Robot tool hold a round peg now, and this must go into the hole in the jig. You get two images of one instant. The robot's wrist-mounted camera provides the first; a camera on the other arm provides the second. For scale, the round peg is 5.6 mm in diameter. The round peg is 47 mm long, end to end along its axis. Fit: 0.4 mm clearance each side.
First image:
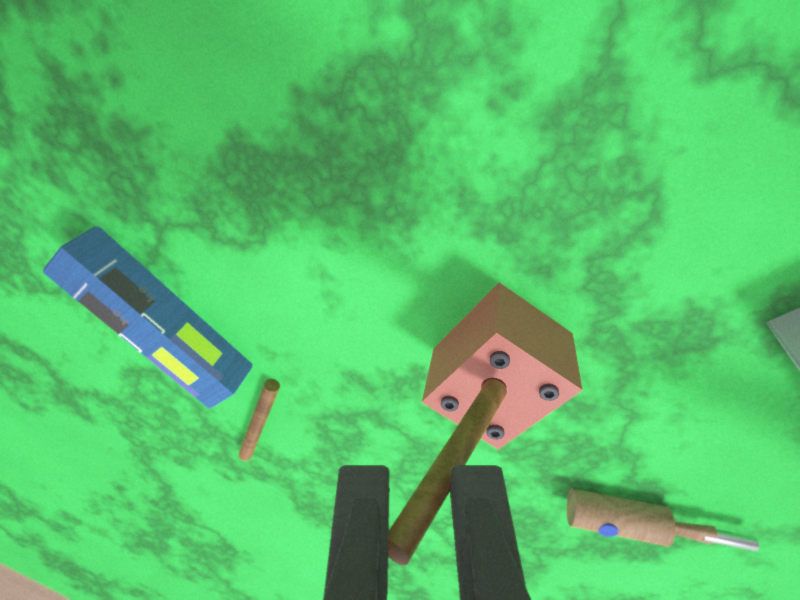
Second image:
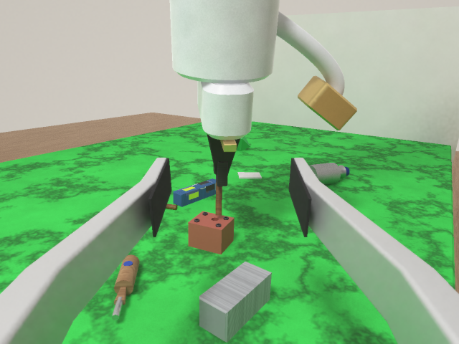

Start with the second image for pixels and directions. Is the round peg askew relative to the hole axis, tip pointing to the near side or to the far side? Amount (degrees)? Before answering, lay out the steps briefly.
If it were straight, the round peg would be seen about 65° from end-on
It's seen about 85° from end-on
Its rear end leans 85 - 65 = 20° to the far side, so its tip points to the near side
Final answer: Near side, 20 degrees
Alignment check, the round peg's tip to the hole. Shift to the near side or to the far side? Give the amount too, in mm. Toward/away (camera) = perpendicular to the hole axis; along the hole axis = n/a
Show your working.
The second image: tip at (218, 215), hole at (214, 219)
The first image: tip at (495, 388), hole at (493, 387)
Let g be the gap along the axis, d the offset away from the second image's camera, and s the offset to the right in the second image
s ≈ 3.2 mm
In the second image it looks 3.5 mm out along the axis: 0.9 g + 0.43 d = 3.5
In the first image it looks 0.5 mm across the axis (right is positive): -0.98 d + 0.2 s = 0.5
Solving: g = 3.8 mm, d = 0.1 mm
Final answer: Near side, 0.1 mm
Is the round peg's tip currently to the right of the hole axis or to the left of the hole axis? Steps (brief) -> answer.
Tip at (218, 215), hole at (214, 219)
Gap along the axis ≈ 3.8 mm
Pushed straight in, it lands at (218, 219)
Its miss has a component of 3.7 px right
Scale that way ≈ 1.15 px/mm
Offset = 3.7 / 1.15 = 3.2 mm
Final answer: Right
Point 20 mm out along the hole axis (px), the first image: (490, 451)
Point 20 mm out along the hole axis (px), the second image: (215, 197)
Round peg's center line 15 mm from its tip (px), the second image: (218, 197)
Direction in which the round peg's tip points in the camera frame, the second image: [-0.01, 1.00, -0.04]
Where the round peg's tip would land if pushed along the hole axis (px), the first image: (496, 378)
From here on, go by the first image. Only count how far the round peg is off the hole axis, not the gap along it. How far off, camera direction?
3.2 mm too close to the camera.
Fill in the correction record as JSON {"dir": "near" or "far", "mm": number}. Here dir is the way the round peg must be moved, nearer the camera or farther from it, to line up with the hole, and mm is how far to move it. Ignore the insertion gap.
{"dir": "far", "mm": 3.2}
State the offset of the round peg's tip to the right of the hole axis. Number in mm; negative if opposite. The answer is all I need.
+0.5
